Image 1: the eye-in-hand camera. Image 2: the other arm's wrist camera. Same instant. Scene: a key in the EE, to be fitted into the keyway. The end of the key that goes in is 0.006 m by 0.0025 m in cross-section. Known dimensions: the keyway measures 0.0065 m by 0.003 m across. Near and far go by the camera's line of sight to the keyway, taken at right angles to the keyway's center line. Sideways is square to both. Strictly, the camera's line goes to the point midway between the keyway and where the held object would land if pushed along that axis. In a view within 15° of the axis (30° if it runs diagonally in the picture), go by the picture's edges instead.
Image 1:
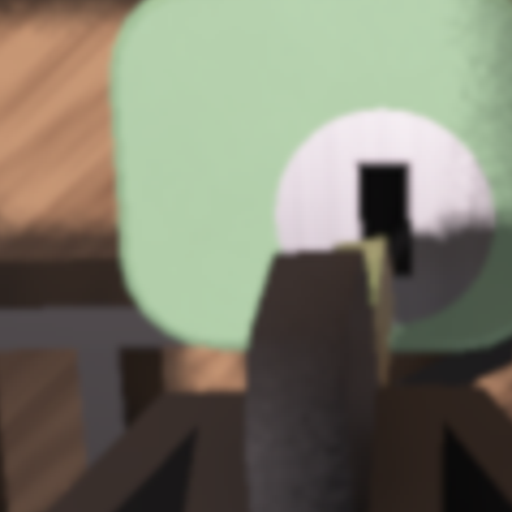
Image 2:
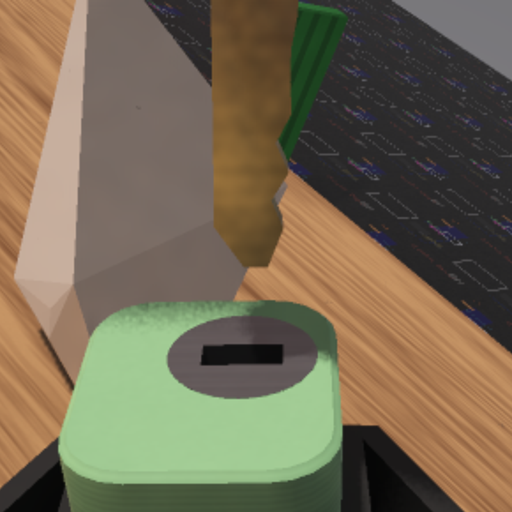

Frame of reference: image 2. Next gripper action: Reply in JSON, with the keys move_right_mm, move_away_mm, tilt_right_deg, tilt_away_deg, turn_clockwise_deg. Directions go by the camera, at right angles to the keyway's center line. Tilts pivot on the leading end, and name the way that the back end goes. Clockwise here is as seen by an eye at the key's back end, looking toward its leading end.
{"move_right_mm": -1.4, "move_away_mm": 0.0, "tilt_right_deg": -3, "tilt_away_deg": -5, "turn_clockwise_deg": 2}
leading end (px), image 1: (367, 281)
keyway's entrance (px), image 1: (385, 219)
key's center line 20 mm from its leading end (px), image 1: (345, 415)
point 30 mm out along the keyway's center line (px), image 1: (296, 377)
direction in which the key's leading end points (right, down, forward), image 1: [-0.02, -0.33, 0.95]
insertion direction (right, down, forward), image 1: [0.06, -0.28, 0.96]
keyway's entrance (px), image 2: (242, 355)
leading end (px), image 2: (255, 260)
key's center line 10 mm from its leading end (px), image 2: (257, 123)
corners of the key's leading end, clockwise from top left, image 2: (243, 253), (267, 254), (268, 267), (243, 267)
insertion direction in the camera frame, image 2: [0.02, 0.78, 0.62]
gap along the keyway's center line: 8 mm
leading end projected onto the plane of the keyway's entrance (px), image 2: (259, 354)
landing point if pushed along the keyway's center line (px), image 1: (387, 243)

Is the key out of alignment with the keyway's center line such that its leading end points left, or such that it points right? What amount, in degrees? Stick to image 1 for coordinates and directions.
5 degrees left

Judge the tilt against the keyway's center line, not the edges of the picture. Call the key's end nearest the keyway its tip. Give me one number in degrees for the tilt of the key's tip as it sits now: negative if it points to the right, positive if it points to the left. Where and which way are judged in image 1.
+5°
